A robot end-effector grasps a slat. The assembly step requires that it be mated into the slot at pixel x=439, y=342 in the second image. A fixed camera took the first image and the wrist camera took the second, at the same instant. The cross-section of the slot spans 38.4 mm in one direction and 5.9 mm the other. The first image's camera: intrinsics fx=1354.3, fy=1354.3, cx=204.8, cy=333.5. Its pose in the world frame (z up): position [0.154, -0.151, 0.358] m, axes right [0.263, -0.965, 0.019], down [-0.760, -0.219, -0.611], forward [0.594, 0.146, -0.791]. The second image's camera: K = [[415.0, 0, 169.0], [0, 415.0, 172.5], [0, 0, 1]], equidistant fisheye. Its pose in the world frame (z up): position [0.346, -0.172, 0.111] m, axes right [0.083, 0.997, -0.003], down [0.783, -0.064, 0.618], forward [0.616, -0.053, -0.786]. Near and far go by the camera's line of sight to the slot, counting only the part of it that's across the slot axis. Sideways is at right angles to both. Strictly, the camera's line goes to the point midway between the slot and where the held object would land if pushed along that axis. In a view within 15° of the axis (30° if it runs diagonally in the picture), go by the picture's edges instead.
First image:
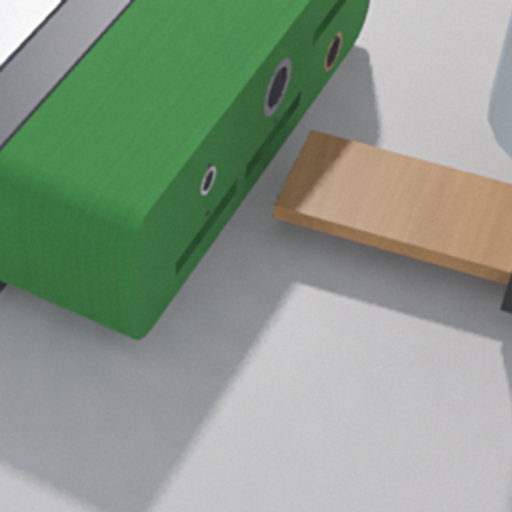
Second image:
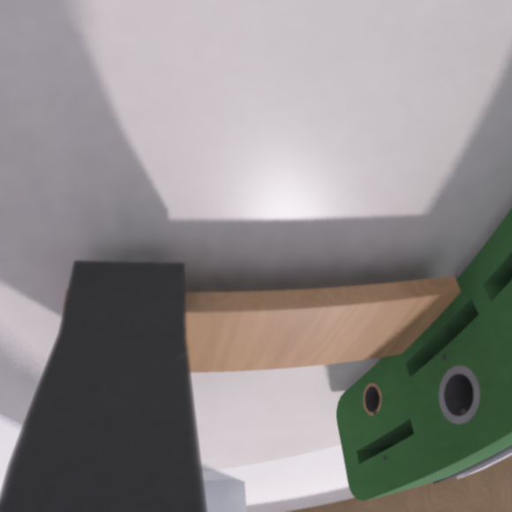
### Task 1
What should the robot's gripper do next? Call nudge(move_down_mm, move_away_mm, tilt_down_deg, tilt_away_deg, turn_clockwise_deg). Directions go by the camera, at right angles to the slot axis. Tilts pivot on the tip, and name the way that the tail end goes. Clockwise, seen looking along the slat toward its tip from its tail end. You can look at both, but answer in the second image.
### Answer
nudge(7.5, 6.1, -4, -7, -4)

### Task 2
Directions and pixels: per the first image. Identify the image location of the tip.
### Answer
(292, 172)

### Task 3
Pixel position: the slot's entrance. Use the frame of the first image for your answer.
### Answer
(273, 134)

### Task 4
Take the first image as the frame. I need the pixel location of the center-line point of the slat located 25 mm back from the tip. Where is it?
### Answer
(370, 194)

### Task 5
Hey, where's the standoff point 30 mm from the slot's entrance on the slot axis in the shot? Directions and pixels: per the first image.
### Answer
(361, 167)

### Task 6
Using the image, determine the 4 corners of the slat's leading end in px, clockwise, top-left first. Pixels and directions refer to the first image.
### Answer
(310, 129), (309, 141), (272, 217), (273, 205)

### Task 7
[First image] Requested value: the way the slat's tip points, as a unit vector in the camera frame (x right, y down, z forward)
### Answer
[-0.94, -0.29, 0.19]

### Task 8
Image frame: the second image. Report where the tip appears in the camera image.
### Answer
(426, 319)

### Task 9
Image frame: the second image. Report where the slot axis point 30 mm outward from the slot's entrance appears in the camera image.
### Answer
(364, 349)

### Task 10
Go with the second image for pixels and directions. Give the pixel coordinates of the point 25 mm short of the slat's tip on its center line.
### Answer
(353, 329)

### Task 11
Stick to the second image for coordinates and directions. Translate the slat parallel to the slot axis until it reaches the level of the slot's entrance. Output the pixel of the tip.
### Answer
(451, 317)

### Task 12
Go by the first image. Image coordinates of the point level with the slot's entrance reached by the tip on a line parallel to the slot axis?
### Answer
(260, 160)

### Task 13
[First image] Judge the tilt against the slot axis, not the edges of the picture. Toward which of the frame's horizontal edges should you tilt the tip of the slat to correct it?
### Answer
Toward the top edge

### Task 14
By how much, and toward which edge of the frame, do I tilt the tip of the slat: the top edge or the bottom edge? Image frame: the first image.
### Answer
5.5° toward the top edge

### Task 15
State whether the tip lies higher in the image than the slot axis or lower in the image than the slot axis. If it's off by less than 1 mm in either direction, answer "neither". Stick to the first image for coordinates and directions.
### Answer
lower
